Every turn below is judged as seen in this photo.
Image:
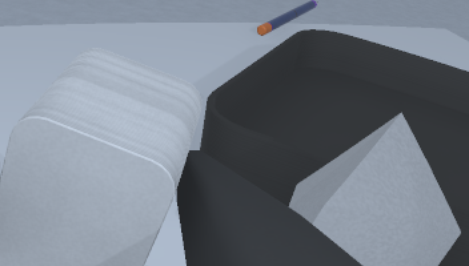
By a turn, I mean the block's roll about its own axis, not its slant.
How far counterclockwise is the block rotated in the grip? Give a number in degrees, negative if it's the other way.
-14
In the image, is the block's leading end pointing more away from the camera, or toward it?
Away
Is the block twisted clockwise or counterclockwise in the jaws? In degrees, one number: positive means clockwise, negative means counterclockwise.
+14
